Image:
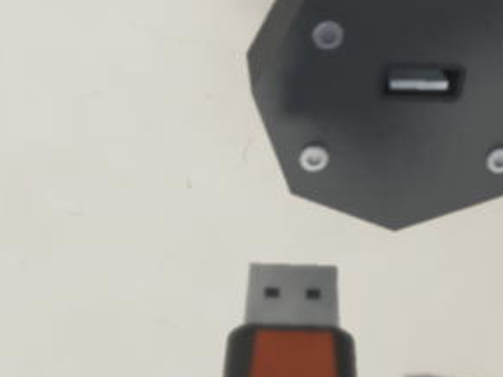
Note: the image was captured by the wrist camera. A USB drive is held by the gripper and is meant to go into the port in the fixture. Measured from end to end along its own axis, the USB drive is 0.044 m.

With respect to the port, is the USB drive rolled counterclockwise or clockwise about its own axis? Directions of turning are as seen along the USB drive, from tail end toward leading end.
counterclockwise
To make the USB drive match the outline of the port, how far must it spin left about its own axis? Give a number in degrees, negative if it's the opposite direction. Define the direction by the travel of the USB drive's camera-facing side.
-4
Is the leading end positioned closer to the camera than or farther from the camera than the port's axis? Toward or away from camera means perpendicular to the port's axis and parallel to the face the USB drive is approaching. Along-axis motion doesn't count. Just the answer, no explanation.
farther
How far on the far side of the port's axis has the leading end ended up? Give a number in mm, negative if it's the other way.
4.4
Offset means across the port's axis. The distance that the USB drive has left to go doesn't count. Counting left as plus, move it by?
-27.3 mm
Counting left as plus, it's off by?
27.3 mm
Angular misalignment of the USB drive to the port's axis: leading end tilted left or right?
right
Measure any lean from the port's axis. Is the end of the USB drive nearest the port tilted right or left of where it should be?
right
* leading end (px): (293, 275)
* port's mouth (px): (421, 82)
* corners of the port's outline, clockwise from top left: (386, 67), (460, 69), (455, 96), (382, 95)
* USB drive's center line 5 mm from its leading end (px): (292, 302)
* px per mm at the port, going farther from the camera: 5.1
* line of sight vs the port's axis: 33°
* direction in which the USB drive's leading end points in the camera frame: [0.03, -0.42, 0.91]
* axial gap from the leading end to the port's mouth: 29.7 mm
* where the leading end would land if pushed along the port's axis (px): (273, 153)
